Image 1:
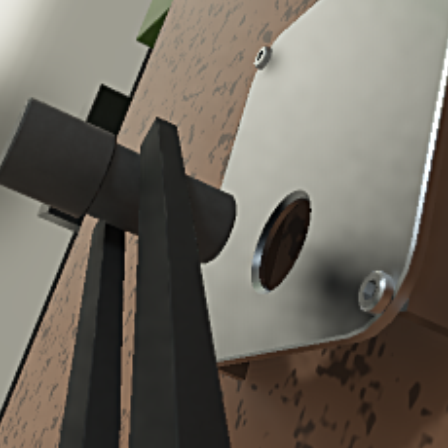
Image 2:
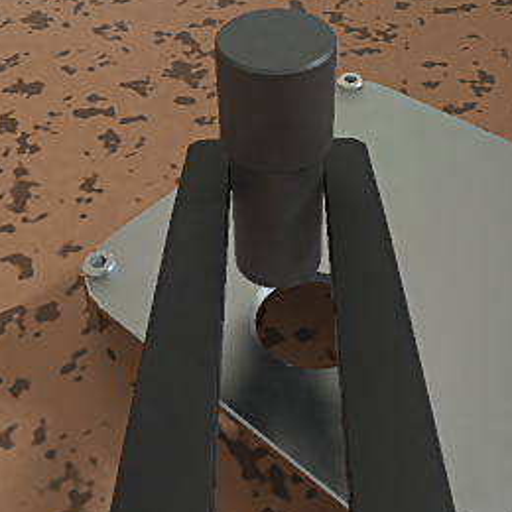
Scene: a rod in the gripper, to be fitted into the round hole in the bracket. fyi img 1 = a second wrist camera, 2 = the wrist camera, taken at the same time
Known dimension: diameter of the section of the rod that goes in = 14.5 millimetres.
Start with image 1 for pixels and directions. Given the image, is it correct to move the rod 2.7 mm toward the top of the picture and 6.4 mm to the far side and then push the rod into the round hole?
No. That move goes the wrong way. Shift the rod 2.7 mm toward the top of the picture and 6.4 mm to the near side. Then slide it straight in.
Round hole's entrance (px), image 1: [279, 241]
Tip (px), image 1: [220, 230]
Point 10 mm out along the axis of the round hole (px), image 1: [233, 220]
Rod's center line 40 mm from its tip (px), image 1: [29, 147]
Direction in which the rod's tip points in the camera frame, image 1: [0.89, 0.40, 0.21]
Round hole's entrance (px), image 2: [310, 317]
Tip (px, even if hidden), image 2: [278, 258]
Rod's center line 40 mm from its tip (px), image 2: [275, 60]
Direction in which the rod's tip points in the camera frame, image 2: [0.04, 0.81, 0.58]
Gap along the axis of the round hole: 9.5 mm
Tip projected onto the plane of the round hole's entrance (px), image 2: [278, 297]
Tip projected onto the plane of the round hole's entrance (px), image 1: [262, 249]
